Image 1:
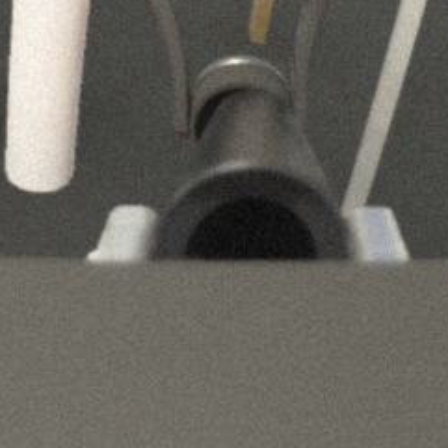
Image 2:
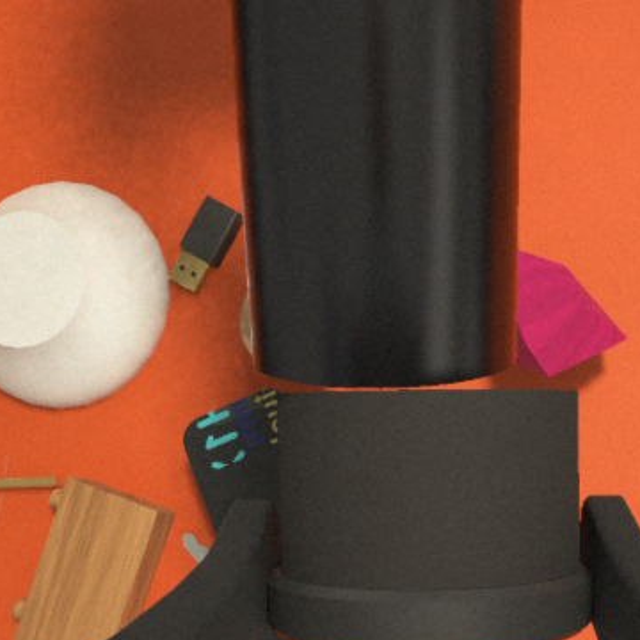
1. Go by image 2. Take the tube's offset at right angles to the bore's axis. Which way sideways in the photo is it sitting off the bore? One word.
left
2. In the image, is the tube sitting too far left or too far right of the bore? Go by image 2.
Left
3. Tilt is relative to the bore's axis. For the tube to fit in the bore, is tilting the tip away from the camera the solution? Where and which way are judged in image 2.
No
